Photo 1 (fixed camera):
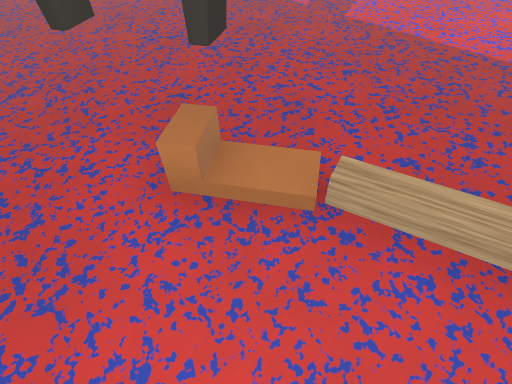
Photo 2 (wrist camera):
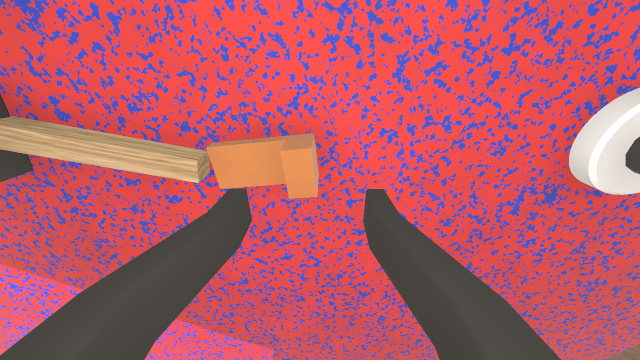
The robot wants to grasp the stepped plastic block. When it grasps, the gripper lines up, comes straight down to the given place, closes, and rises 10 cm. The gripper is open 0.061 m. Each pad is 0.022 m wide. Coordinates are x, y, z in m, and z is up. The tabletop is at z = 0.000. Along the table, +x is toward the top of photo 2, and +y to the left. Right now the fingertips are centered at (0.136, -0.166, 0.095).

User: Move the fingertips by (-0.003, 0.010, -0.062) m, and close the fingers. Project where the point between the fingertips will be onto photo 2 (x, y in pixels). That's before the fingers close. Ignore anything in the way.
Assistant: (299, 164)

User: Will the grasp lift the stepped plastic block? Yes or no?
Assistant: Yes

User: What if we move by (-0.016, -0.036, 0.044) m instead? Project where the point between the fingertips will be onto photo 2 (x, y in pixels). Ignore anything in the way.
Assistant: (392, 305)

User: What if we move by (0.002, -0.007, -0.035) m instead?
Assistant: (321, 174)
